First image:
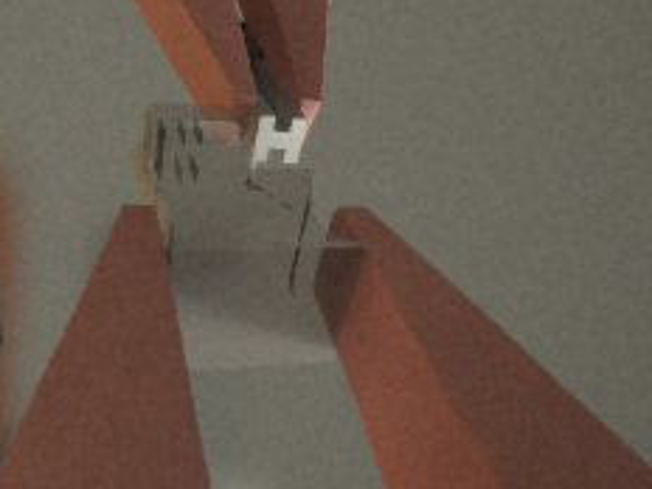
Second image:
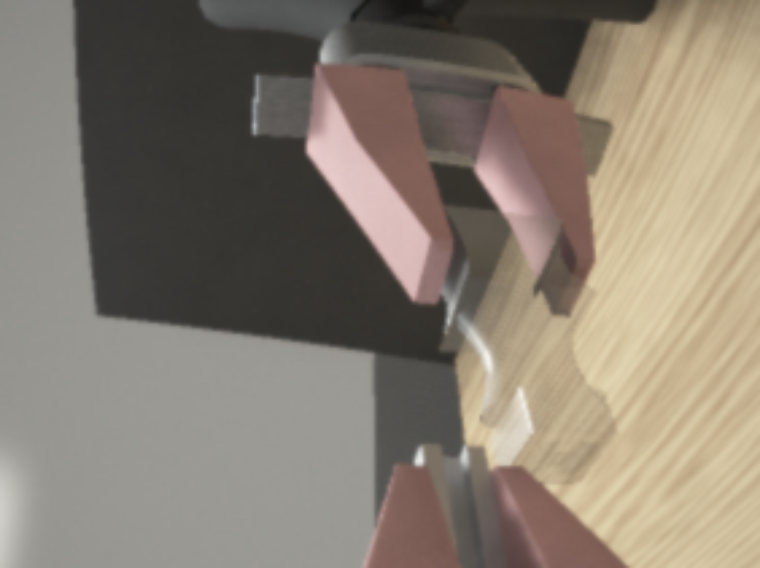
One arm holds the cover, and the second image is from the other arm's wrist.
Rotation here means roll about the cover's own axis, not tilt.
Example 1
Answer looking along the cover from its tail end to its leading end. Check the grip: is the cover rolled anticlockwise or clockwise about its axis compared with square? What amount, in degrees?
0°
